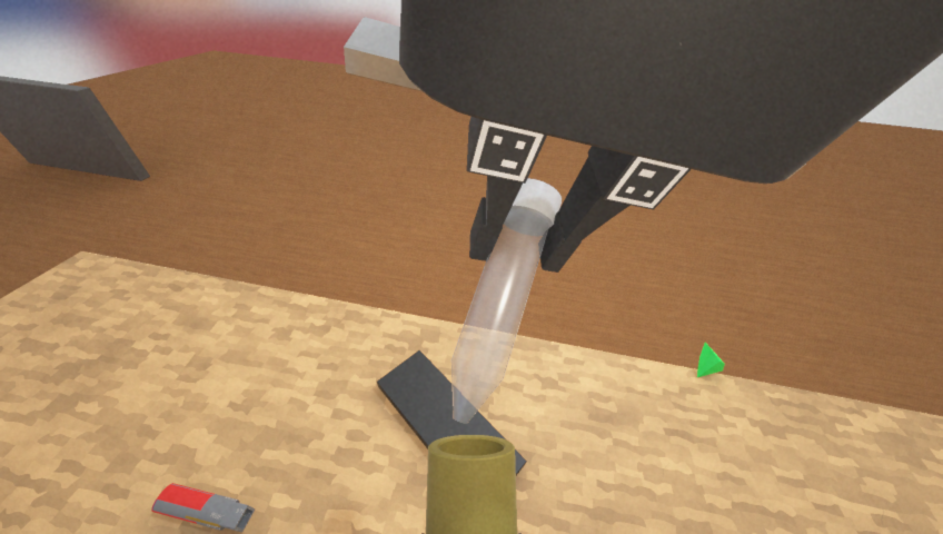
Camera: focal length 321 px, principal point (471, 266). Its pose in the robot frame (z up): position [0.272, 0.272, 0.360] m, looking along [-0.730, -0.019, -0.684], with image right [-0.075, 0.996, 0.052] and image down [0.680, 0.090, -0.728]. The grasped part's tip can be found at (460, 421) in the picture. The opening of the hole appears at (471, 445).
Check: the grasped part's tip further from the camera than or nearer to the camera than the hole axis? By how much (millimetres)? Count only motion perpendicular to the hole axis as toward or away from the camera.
Nearer, 1.4 mm
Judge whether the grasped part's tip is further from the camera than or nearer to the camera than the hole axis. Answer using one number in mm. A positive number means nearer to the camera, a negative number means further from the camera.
1.4
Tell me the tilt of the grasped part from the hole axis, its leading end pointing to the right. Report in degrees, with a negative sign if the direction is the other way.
-19
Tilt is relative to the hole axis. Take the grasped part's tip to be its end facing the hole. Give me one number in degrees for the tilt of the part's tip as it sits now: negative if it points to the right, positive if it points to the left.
+19°
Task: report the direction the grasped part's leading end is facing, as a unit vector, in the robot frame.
[0.85, -0.24, -0.47]
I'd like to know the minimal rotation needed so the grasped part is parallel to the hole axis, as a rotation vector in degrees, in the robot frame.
[10, 3, 16]
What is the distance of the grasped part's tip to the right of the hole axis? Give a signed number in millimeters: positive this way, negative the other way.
-3.8
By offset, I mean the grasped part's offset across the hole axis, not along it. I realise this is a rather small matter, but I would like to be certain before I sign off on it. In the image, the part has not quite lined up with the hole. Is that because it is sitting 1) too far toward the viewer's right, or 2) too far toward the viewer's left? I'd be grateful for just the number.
2
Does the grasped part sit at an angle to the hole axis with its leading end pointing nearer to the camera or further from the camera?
Nearer
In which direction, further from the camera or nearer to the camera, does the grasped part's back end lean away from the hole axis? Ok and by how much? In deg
Further, 3°
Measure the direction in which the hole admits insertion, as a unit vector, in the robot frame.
[0.84, 0.09, -0.53]
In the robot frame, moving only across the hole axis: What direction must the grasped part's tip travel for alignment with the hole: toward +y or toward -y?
+y
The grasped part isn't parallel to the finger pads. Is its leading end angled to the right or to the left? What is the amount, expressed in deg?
Left, 14°
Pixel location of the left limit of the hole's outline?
(439, 445)
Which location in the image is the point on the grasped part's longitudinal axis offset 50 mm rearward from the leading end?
(504, 285)
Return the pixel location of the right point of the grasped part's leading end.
(466, 423)
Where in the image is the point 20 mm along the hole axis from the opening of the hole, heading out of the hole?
(471, 381)
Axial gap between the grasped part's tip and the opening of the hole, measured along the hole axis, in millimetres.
7.7 mm
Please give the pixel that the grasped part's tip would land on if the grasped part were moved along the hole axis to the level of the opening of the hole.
(459, 446)
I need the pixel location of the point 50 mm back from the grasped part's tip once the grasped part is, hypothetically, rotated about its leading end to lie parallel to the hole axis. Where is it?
(461, 276)
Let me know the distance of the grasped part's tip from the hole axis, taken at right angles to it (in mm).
4.1 mm
